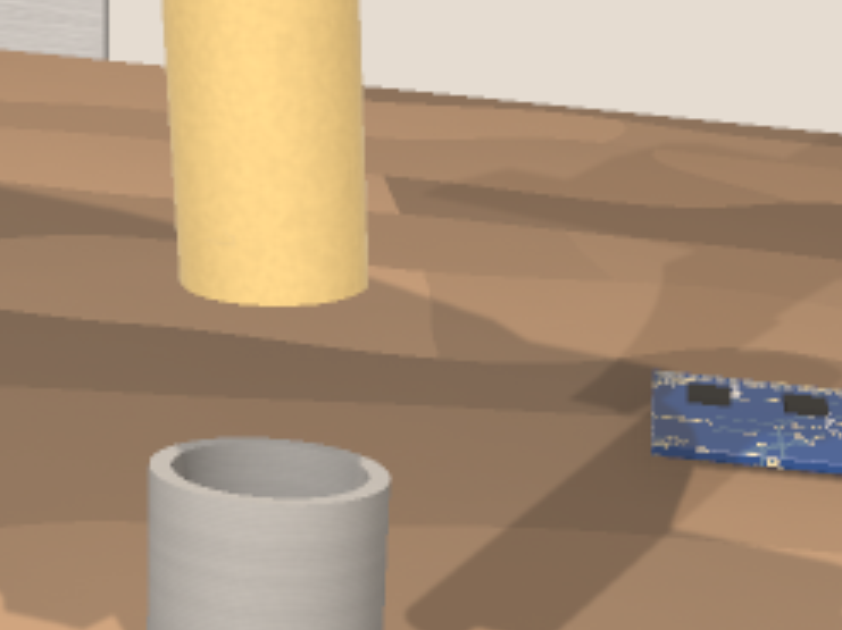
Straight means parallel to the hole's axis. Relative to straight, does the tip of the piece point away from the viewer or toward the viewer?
away
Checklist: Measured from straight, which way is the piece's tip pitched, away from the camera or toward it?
The tip is pitched 3° away from the camera.
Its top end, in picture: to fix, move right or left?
right
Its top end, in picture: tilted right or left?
left
